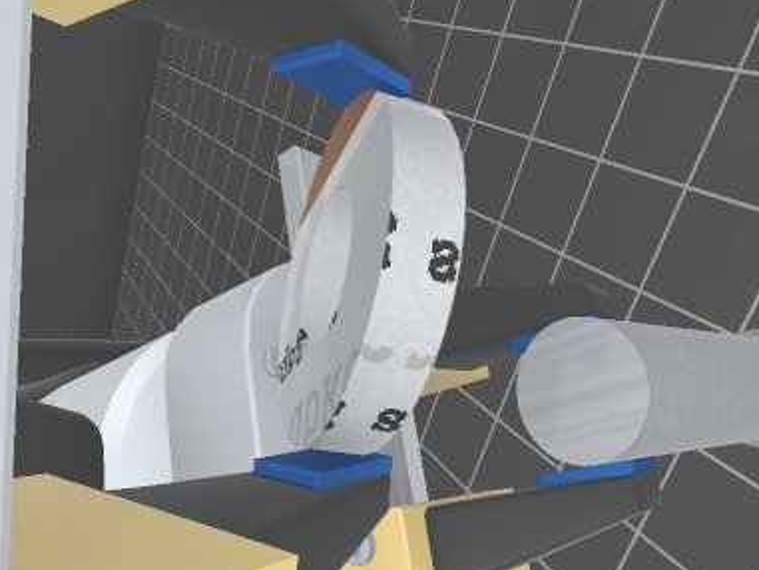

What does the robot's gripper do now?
Swing the gripped part's back end 6.4° toward the bottom of the picture and 22.1° to the near side, pivoting on its leading end. Shift the gripped part 11.7 mm toward the bottom of the picture and 16.1 mm to the near side. Then guide it straight on.
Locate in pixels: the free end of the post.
(577, 390)
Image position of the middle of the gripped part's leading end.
(383, 282)
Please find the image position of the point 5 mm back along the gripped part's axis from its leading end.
(345, 274)
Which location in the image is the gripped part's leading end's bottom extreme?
(353, 451)
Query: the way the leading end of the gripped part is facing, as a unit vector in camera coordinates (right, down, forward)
[0.93, 0.17, 0.33]
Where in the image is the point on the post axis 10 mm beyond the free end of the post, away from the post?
(529, 391)
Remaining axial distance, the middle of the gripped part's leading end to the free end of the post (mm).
19.3 mm
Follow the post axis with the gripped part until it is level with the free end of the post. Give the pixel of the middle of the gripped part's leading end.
(483, 296)
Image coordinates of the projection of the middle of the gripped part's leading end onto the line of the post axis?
(477, 391)
